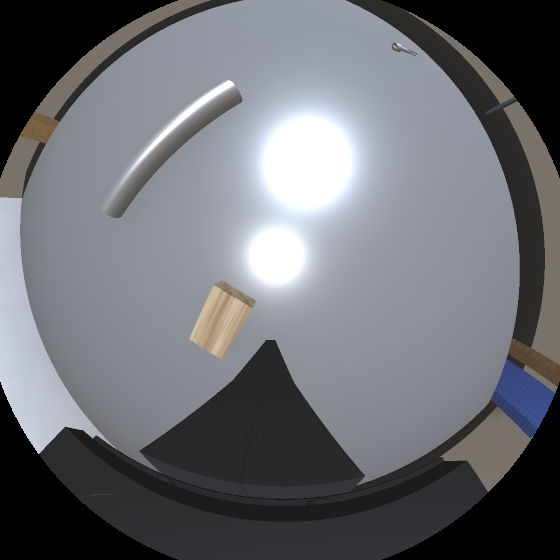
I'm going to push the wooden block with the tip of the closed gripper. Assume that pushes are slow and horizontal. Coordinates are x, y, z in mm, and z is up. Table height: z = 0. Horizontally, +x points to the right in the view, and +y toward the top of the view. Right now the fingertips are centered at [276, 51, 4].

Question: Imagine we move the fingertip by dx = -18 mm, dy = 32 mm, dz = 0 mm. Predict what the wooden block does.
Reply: It slides, and turns counterclockwise by about 25° (seen from above).

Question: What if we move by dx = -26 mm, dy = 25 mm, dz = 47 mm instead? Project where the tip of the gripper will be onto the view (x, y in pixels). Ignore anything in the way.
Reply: [208, 347]

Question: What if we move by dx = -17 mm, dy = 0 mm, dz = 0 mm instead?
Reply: [247, 345]

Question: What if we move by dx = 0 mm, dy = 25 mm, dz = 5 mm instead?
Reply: [270, 317]

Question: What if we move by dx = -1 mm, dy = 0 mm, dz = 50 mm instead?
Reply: [263, 395]
